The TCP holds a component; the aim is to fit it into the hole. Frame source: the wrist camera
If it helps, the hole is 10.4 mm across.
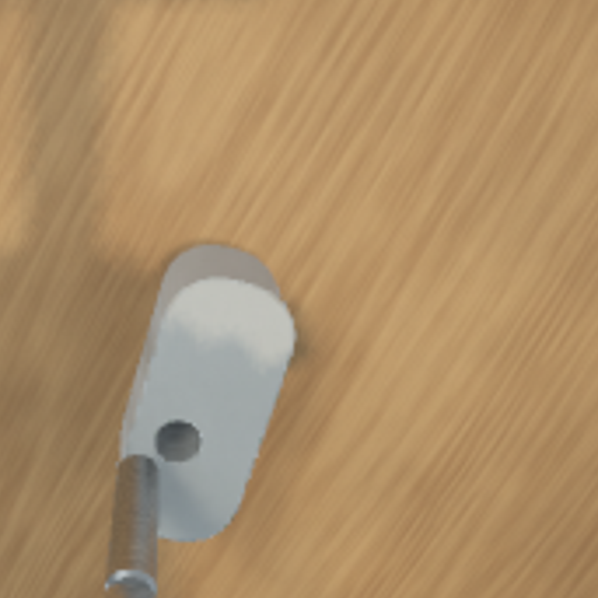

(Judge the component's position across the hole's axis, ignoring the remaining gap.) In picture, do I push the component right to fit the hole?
Yes

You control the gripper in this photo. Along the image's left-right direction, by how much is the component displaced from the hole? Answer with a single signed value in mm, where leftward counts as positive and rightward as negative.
+9 mm

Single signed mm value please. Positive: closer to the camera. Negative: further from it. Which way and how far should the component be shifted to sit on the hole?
4

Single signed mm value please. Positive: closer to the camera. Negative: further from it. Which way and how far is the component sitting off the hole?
-4

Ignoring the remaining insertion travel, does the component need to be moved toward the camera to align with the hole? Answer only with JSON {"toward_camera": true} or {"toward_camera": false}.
{"toward_camera": true}
